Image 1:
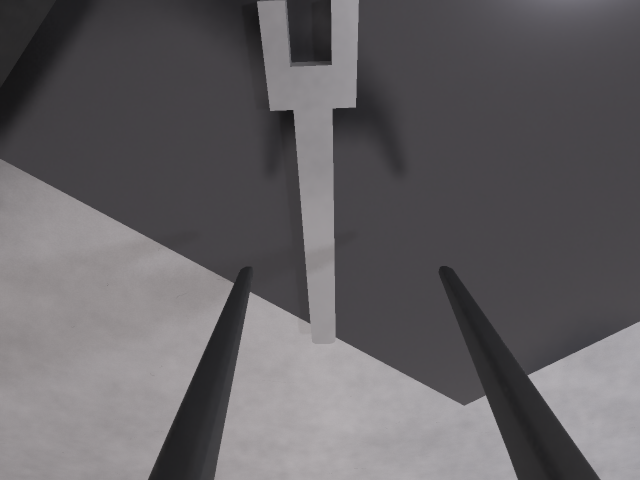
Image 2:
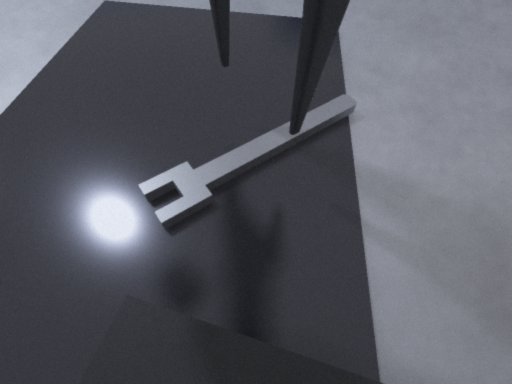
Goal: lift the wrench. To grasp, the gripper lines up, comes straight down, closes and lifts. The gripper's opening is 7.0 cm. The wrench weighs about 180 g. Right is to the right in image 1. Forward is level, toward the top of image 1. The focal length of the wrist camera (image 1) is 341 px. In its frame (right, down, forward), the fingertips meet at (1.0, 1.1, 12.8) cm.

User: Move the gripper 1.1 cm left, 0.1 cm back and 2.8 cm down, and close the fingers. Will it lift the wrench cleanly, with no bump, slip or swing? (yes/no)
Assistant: no

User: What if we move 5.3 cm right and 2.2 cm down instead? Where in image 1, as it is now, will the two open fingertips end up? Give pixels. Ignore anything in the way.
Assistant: (385, 235) and (547, 235)

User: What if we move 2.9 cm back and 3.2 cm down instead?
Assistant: (268, 270) and (408, 269)

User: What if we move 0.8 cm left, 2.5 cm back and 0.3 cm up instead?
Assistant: (239, 320) and (408, 320)

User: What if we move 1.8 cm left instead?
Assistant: (204, 270) and (390, 270)
